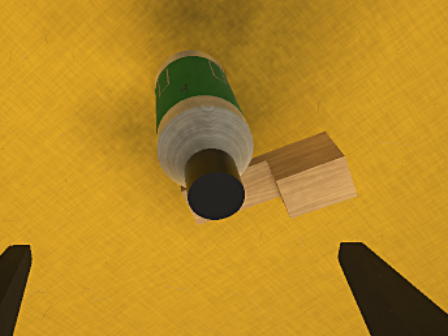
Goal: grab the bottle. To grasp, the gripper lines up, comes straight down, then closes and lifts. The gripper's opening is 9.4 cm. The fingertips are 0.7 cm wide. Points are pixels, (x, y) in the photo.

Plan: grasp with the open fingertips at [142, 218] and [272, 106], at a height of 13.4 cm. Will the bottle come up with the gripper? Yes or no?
Yes
